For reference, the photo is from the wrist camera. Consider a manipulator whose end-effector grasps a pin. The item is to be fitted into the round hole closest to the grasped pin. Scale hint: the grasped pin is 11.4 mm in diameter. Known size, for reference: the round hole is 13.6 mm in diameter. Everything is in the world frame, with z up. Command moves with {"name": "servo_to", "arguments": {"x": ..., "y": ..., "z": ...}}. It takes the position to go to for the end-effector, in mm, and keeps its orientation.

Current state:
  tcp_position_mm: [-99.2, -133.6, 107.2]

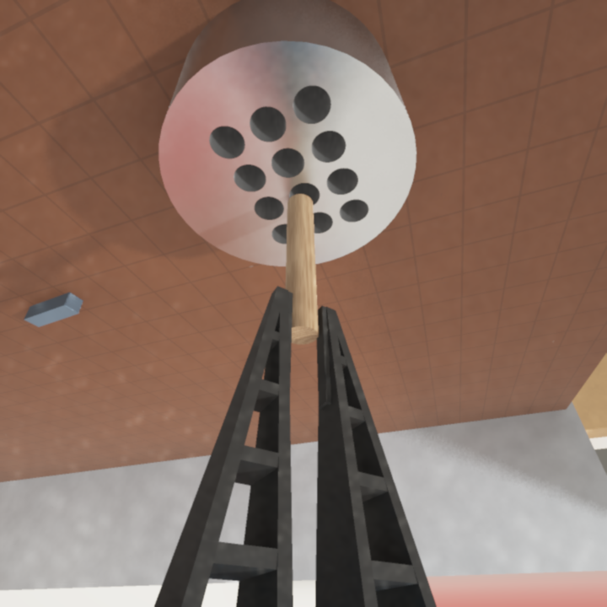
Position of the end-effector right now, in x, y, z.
[-99.2, -133.6, 107.2]
